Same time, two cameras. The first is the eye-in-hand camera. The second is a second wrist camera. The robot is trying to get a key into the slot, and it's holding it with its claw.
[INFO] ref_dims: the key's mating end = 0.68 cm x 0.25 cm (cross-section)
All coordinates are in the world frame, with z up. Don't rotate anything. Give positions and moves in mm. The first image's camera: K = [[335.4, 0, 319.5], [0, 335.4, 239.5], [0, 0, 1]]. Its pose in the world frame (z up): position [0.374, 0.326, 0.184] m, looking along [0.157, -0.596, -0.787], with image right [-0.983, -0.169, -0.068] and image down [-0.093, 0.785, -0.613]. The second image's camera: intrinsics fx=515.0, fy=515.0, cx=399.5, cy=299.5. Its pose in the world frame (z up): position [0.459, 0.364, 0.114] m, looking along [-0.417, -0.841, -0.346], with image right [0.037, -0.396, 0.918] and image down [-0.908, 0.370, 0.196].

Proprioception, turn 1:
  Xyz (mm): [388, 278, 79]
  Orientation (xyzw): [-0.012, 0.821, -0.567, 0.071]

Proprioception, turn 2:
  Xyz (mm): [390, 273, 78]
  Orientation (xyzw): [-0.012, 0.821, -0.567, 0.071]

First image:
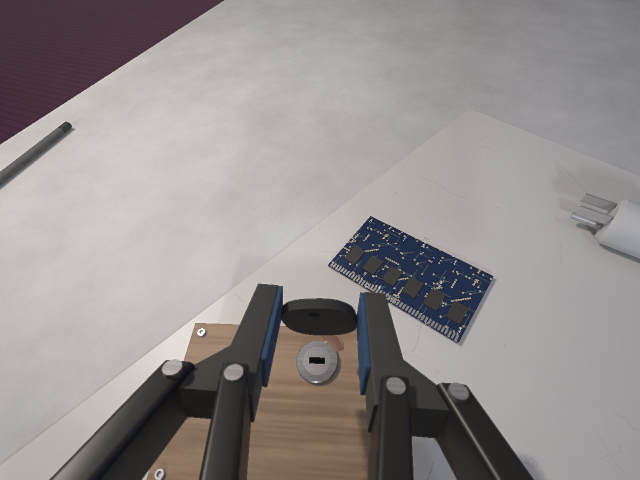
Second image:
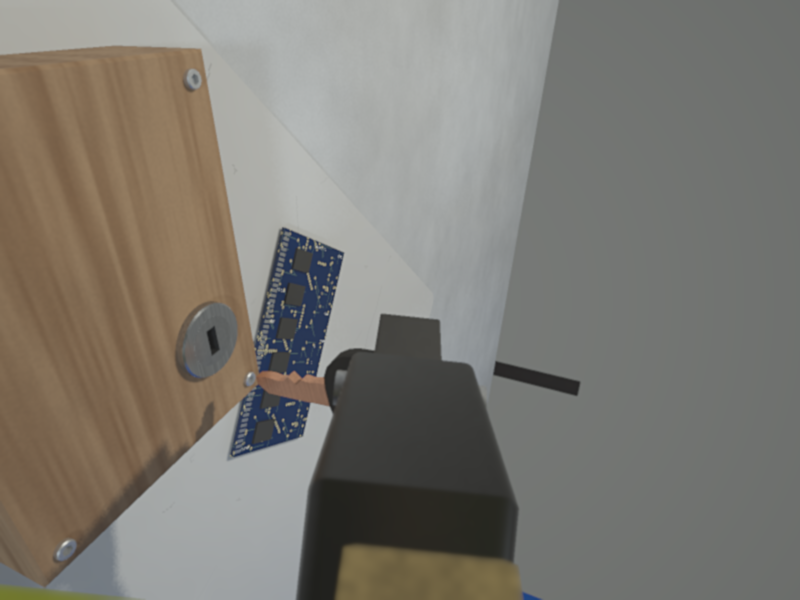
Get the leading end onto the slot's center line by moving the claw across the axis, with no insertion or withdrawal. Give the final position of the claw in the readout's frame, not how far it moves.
[399, 276, 78]
